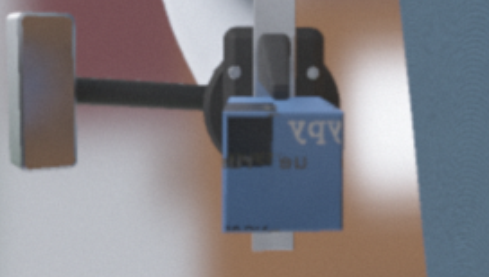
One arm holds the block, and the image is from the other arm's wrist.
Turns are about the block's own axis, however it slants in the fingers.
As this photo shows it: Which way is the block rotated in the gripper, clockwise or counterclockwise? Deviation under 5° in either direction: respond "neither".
neither

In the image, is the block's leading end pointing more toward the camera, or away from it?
toward
